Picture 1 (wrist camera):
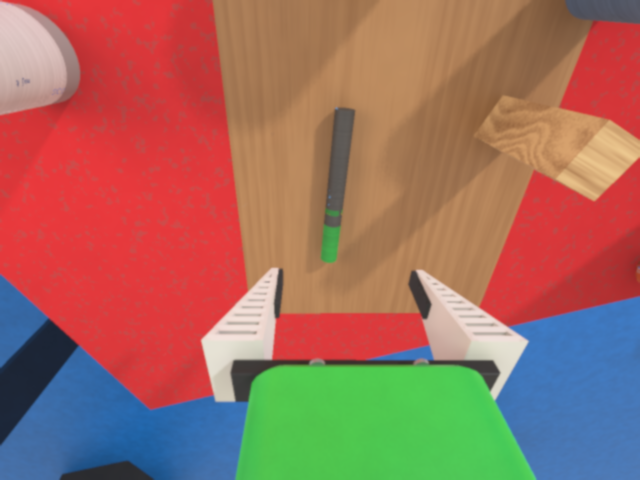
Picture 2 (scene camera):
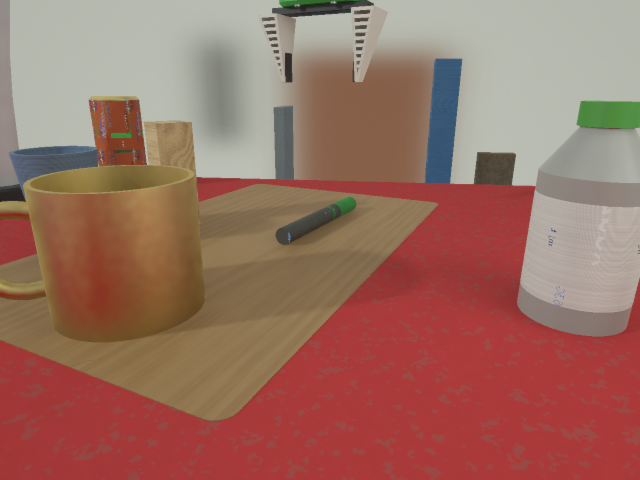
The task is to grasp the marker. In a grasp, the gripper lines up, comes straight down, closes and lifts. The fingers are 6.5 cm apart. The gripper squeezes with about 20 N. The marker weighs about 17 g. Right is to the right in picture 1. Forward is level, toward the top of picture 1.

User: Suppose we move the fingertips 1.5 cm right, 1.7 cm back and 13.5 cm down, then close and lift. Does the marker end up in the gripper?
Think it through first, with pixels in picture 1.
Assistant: Open fingertips: (311, 198) and (382, 200)
Their height above the table: 0.4 cm
Way in: clear.
The fingers overlap it by 1.2 cm from their tips.
Width at the pads: 1.5 cm
Once gripped, the pads press on it head-on.
Weight: about 17 g
Center of mass: (335, 193), 0.7 cm horizontally from the middle of where it's gripped
The pads can hold that.
Answer: Yes.

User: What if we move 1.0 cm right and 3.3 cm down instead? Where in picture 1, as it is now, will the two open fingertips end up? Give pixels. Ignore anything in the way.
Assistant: (303, 241) and (410, 243)

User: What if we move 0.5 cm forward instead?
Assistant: (282, 268) and (410, 269)

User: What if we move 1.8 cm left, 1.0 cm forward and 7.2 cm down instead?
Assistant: (263, 199) and (357, 201)

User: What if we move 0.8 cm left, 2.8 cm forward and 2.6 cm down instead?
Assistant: (268, 203) and (389, 206)

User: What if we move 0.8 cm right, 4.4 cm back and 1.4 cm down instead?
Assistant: (301, 317) and (404, 318)

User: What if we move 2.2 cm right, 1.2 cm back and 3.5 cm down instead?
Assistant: (323, 255) and (425, 256)

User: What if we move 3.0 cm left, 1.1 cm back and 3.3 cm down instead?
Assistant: (239, 257) and (344, 259)

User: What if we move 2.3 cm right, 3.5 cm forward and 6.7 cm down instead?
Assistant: (324, 166) and (425, 169)
